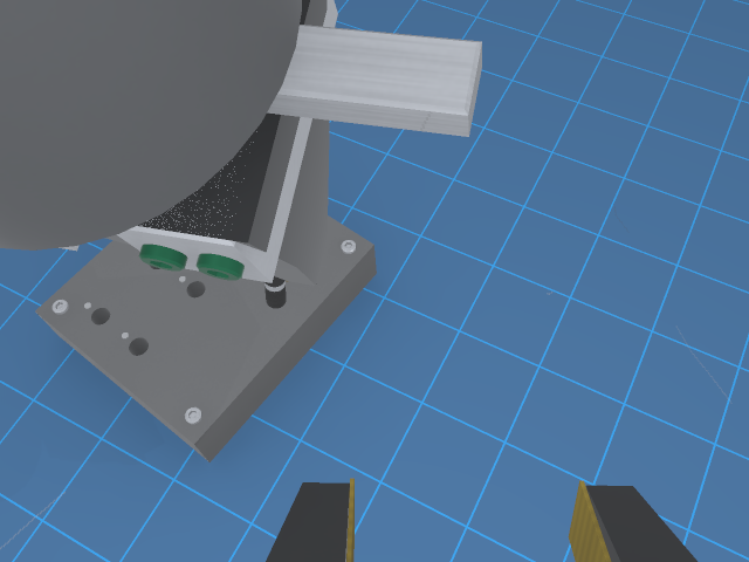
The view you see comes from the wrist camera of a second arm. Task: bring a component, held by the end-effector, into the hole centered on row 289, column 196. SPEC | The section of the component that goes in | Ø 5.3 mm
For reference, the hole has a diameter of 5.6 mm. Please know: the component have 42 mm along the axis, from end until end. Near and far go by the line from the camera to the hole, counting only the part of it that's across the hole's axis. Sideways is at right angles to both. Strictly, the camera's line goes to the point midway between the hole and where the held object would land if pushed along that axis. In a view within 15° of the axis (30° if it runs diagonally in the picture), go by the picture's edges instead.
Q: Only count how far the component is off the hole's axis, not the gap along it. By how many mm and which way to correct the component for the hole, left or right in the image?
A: 19 mm left
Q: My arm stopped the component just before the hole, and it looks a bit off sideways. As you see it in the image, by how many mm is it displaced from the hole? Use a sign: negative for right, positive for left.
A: -19 mm
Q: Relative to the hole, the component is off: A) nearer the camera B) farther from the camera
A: A
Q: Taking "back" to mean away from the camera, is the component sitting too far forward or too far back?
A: too far forward
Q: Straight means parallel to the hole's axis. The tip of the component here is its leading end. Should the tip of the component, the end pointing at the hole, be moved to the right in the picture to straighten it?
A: Yes
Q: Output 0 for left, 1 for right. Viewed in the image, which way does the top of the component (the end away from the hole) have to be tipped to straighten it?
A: 0
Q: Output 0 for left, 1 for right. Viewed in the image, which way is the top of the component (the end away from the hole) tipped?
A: 1
